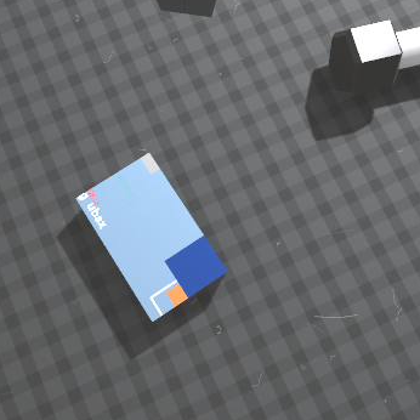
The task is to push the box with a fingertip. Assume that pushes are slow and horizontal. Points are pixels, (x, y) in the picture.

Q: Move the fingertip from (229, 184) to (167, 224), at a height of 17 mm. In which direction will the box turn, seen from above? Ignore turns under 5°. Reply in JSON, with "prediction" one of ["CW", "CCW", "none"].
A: {"prediction": "none"}
